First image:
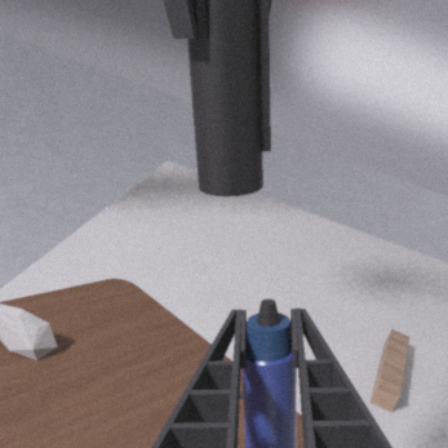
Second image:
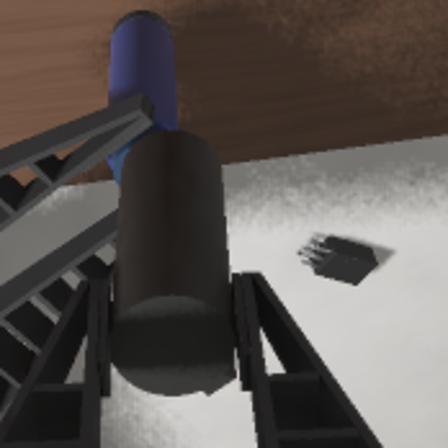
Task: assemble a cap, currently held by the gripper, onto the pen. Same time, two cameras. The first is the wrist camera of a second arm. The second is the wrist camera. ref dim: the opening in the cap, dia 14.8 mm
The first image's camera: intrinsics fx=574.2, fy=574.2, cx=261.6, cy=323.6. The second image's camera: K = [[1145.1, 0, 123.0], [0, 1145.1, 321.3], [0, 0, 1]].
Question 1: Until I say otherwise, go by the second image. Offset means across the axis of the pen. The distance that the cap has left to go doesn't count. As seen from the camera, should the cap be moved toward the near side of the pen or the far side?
far
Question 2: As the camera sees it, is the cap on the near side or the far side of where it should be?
the near side
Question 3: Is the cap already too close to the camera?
Yes
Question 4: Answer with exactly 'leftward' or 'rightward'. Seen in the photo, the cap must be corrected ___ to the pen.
leftward
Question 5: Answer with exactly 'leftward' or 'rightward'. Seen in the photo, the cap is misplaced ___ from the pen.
rightward
